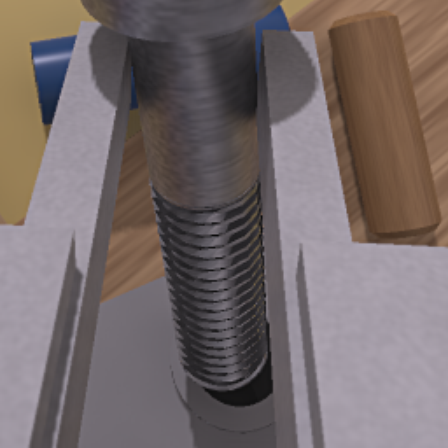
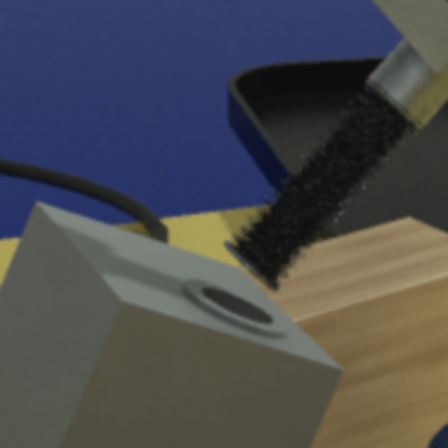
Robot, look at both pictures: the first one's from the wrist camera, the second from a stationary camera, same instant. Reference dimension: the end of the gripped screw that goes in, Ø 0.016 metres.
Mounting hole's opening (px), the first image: (238,356)
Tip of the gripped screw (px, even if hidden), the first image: (222,349)
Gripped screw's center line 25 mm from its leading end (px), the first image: (213,262)
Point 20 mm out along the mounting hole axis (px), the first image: (246,330)
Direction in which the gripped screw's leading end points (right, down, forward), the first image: [0.09, 0.78, 0.62]
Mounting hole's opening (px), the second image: (237,305)
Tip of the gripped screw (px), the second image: (249,268)
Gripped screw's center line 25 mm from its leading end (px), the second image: (326,181)
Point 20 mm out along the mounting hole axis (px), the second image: (274,220)
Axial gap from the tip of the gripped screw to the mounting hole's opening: 0.77 cm
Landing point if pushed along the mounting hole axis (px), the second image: (235,301)
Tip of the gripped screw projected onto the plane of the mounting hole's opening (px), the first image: (220,358)
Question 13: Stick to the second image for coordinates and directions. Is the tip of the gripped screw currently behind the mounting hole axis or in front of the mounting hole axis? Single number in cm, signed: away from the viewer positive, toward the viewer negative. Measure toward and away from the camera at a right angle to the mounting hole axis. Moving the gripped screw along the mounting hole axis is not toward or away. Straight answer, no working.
+0.32
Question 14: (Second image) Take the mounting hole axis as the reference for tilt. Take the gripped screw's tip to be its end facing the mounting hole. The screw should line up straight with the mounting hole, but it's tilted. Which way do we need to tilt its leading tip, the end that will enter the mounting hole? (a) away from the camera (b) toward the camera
a
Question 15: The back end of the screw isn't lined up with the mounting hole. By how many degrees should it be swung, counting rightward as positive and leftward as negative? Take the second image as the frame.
-18°
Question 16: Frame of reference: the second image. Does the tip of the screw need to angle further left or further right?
Further right
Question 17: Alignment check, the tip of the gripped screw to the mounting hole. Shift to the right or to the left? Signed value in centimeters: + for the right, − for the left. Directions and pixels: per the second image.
+0.08
